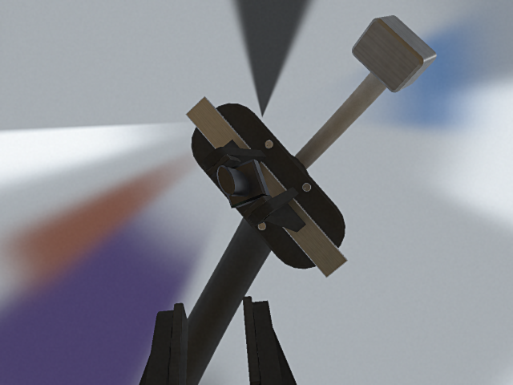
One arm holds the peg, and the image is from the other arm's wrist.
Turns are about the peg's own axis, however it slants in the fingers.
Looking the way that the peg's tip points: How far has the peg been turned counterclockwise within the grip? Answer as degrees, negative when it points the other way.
20

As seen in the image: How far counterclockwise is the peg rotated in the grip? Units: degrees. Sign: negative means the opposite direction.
-20

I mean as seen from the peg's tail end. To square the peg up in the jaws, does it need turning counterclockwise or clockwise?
Clockwise

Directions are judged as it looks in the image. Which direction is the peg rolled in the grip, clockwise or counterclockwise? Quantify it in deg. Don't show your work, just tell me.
Clockwise, 20 degrees
